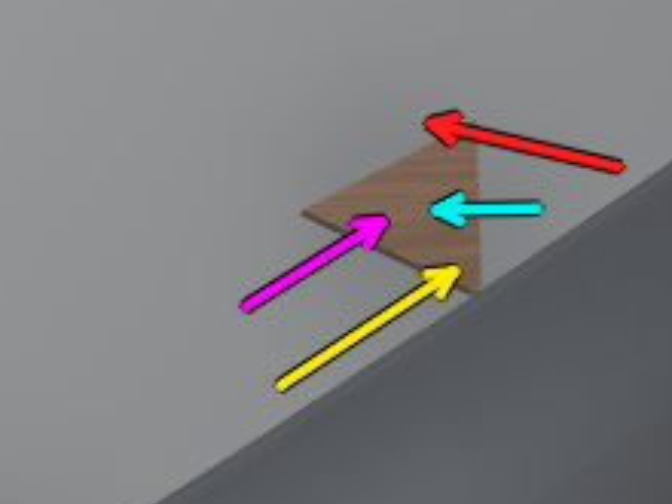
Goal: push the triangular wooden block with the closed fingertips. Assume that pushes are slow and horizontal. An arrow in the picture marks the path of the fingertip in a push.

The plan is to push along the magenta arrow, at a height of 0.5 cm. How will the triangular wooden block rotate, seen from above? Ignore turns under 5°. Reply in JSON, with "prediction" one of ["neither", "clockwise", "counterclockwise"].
{"prediction": "clockwise"}
